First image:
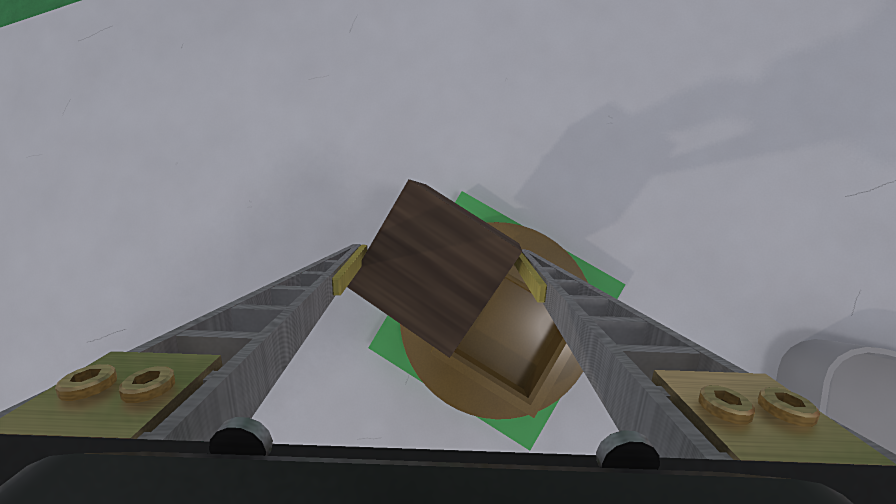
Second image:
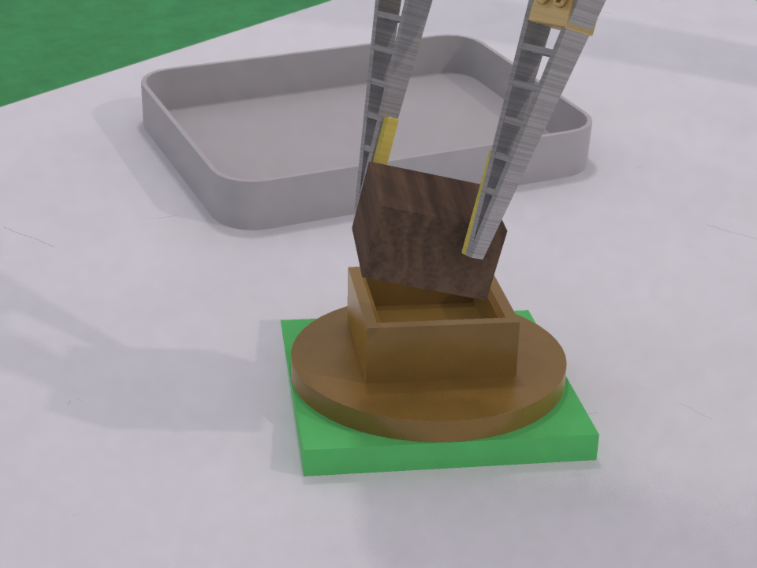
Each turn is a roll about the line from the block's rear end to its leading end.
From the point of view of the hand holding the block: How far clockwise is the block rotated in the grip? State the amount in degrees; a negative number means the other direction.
30.1
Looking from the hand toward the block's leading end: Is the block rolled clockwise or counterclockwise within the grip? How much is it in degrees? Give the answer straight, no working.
Clockwise, 30.1 degrees
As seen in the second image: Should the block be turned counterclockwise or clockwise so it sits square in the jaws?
Counterclockwise
